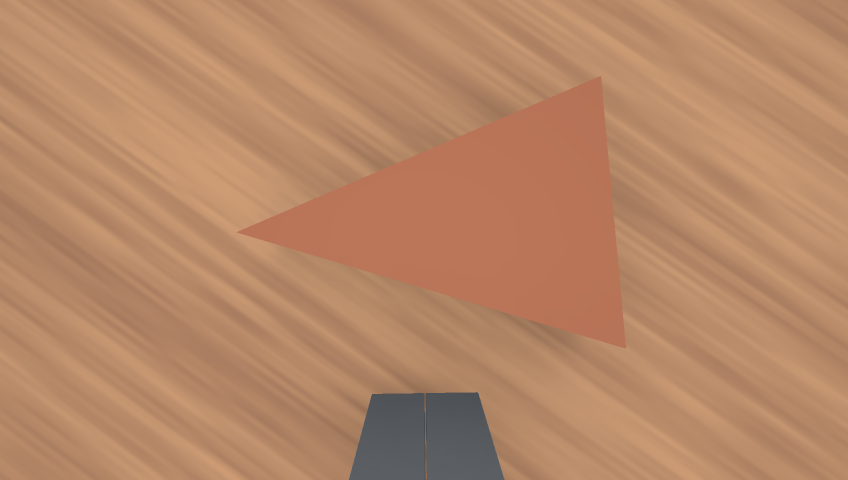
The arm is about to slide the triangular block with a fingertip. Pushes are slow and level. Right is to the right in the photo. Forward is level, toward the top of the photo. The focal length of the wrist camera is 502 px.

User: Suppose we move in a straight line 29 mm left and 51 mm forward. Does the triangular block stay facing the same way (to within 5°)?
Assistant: No
